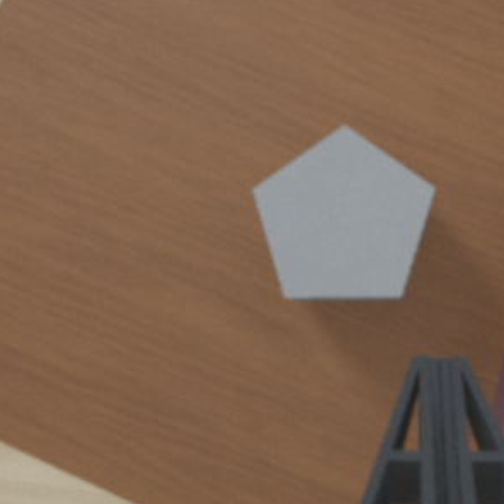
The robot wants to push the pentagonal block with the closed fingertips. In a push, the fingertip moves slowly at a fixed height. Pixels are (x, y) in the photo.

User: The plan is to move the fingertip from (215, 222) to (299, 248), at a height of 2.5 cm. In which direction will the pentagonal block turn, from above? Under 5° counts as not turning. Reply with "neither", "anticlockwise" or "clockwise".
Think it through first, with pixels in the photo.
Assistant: In the photo, it goes mostly right.
The center of mass is at (347, 225).
The push's line passes below the center of mass.
Pushing right, below the center of mass, turns it counterclockwise.
Answer: anticlockwise
